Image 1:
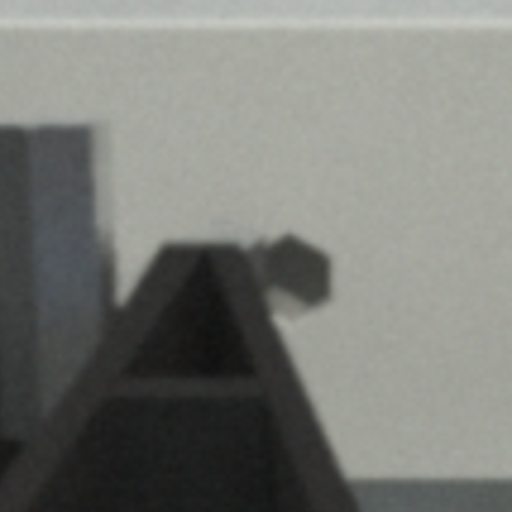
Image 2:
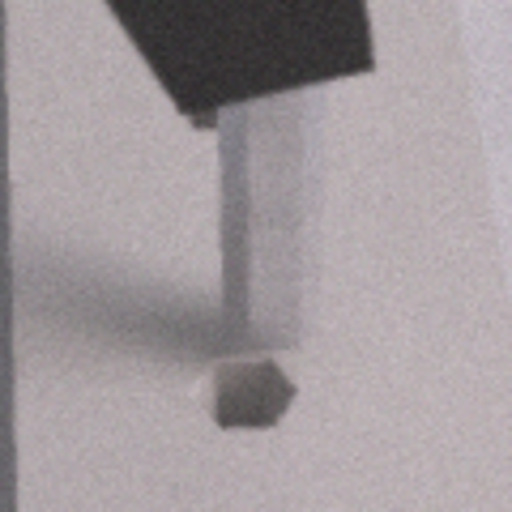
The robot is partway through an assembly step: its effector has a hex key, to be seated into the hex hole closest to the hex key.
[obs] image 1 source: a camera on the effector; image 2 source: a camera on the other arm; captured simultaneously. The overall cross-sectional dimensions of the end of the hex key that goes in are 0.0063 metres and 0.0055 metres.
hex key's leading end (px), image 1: (227, 257)
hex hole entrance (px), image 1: (290, 280)
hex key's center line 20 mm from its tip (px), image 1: (150, 309)
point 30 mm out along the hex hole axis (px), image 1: (182, 367)
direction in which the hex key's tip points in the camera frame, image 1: [0.00, -0.16, 0.99]
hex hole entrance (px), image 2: (244, 392)
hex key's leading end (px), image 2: (271, 322)
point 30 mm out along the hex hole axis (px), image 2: (242, 21)
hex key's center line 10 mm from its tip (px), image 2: (271, 207)
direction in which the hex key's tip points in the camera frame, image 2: [-0.02, 0.58, 0.81]
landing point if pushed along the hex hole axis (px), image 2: (271, 346)
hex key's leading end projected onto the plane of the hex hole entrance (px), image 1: (234, 252)
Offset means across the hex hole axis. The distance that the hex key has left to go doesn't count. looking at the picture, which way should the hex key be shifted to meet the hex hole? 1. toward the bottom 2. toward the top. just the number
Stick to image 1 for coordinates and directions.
1
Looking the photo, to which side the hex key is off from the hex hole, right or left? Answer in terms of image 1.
Left
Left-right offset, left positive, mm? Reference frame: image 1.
3.9 mm
